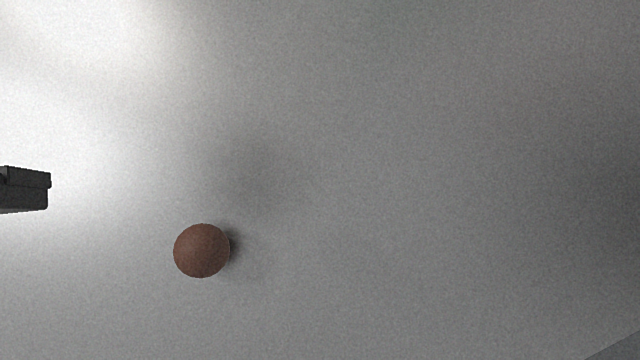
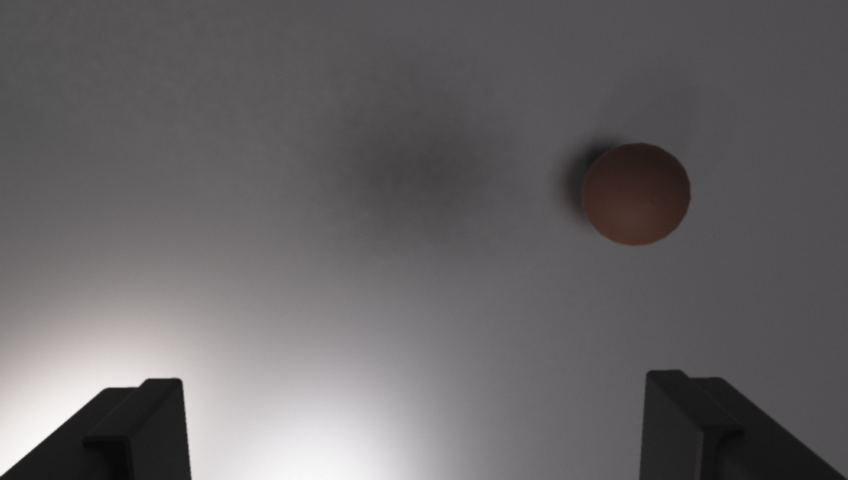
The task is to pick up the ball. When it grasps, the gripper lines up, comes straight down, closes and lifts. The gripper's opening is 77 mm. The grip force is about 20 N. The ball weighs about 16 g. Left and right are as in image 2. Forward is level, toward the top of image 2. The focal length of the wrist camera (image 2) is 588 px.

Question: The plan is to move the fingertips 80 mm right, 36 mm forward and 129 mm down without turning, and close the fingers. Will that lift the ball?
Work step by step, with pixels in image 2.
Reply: Open fingertips: (525, 175) and (728, 172)
Their height above the table: 7 mm
Way in: clear.
The fingers overlap it by 30 mm from their tips.
Width at the pads: 36 mm
Once gripped, the pads press on it head-on.
Weight: about 16 g
Center of mass: (634, 194), 7 mm horizontally from the middle of where it's gripped
The pads can hold that.
Answer: Yes.
